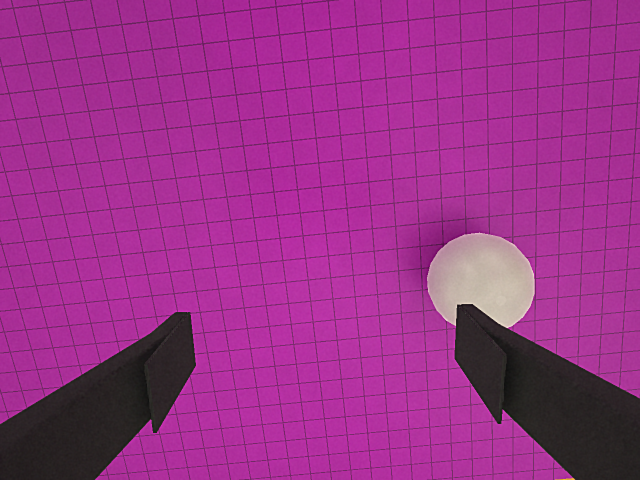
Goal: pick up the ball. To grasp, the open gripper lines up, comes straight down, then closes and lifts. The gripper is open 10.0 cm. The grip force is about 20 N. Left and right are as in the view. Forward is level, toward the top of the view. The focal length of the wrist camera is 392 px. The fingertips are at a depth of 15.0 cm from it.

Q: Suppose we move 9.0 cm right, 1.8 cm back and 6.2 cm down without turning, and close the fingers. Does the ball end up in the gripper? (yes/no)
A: yes

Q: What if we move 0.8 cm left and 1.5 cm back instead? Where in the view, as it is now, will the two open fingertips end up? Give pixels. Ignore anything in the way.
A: (175, 374) and (431, 367)

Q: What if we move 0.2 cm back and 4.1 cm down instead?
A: (220, 303) and (426, 297)

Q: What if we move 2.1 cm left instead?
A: (137, 339) and (399, 331)

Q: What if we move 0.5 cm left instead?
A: (179, 339) and (441, 331)
